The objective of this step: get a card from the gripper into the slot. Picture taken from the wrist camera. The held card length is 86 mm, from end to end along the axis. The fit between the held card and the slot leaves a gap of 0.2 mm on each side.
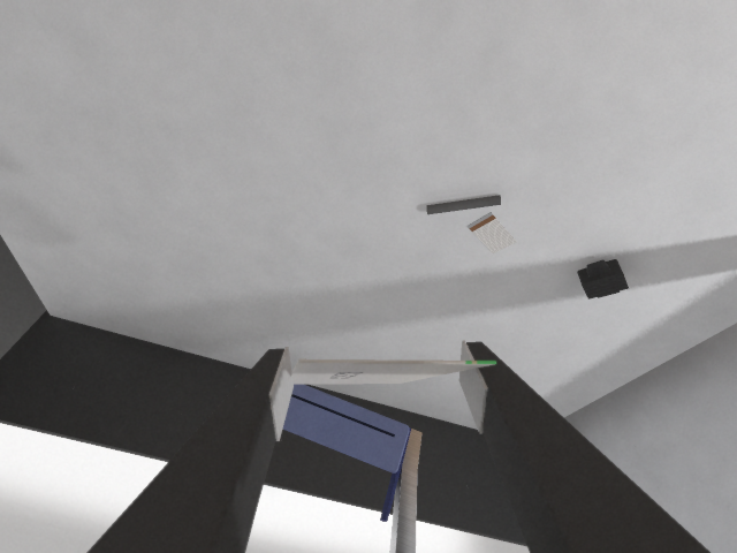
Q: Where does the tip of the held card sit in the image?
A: (345, 383)

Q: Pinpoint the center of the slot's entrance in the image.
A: (341, 414)

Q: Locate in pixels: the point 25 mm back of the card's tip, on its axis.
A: (356, 379)

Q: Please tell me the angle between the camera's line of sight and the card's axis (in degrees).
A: 11

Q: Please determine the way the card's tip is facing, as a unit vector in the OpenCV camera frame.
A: [-0.24, 0.33, 0.91]

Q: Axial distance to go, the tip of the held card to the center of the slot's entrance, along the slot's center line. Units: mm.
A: Unclear from nearly end-on: about 6 to 26 mm. A side view would help.

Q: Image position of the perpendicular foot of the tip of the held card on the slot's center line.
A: (342, 414)

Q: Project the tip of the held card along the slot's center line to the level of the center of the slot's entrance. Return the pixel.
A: (344, 385)

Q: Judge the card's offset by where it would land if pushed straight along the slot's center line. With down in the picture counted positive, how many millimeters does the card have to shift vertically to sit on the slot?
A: 13.7 mm

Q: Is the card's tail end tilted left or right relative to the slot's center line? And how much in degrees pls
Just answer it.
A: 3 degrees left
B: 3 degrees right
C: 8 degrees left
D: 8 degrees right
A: D

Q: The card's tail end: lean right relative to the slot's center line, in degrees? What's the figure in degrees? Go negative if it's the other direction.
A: 8

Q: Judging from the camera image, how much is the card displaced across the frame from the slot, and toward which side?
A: 1.0 mm toward the right

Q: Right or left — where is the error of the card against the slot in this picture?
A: Right

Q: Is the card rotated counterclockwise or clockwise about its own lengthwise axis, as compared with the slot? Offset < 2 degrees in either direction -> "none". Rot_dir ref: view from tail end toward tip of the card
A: Counterclockwise

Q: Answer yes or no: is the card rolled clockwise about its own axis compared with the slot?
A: No

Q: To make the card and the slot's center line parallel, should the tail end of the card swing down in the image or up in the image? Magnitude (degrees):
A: 3 degrees up

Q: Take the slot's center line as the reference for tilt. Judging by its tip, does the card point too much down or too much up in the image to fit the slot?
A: up

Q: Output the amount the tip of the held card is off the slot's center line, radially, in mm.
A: 13.7
